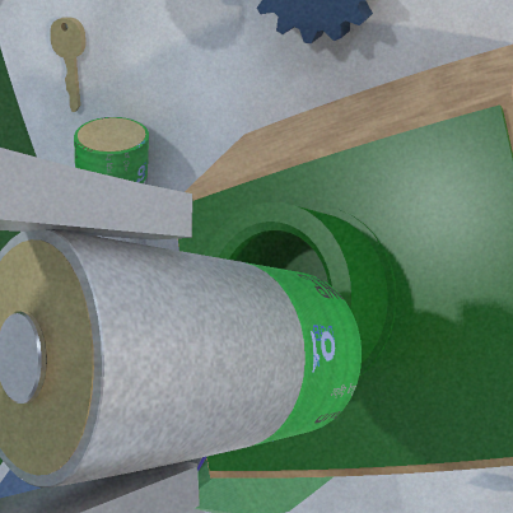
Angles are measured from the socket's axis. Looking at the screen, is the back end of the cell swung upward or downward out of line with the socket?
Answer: upward
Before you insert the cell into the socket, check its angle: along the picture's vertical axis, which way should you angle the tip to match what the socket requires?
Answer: Up
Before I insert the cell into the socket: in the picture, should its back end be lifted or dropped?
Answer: Dropped
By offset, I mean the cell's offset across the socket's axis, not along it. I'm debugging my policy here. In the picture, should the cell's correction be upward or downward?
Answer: Upward
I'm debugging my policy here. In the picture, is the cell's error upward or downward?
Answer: Downward
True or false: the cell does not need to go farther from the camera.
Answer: False
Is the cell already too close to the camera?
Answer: Yes
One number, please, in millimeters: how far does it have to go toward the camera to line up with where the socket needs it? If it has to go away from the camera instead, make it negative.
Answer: -17.8 mm
